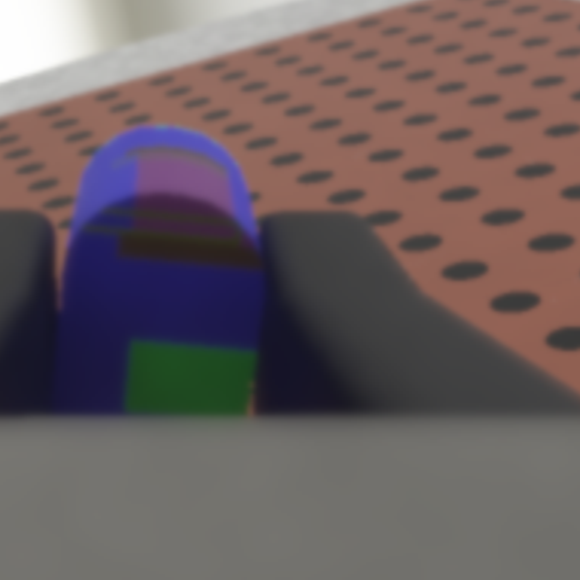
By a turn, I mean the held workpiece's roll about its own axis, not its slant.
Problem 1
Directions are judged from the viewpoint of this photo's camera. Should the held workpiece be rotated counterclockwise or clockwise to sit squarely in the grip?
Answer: Counterclockwise
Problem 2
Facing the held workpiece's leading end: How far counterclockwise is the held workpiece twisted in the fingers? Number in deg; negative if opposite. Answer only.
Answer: 5.5
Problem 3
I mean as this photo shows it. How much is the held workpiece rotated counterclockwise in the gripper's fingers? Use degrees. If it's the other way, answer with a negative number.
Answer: -5.5
